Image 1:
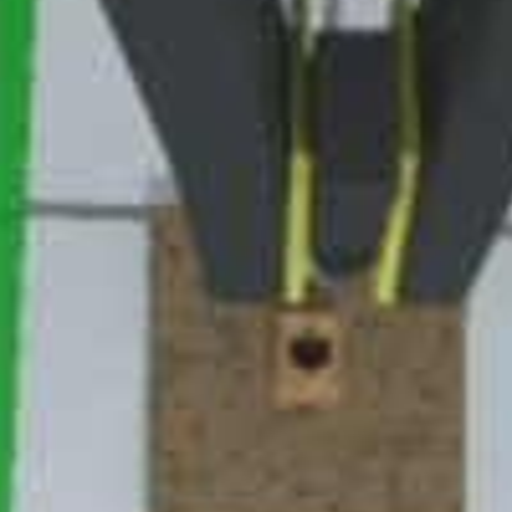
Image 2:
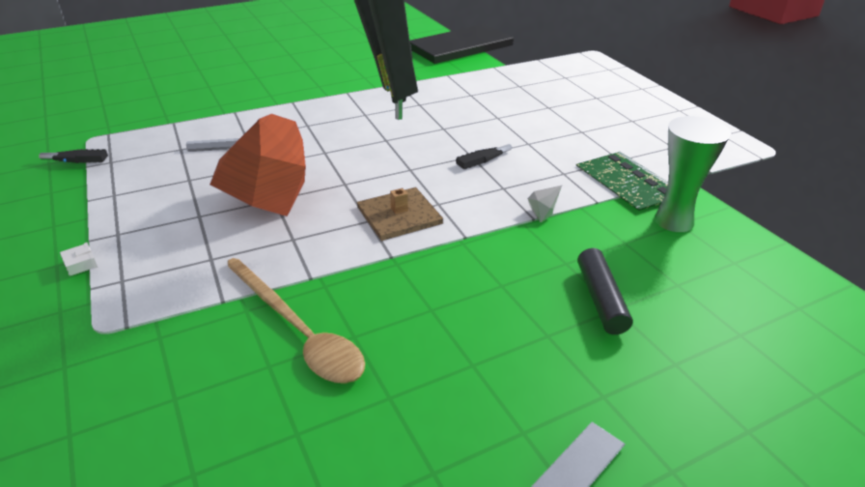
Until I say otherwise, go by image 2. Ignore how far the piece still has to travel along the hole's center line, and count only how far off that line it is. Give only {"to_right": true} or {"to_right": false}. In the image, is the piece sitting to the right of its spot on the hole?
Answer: {"to_right": true}
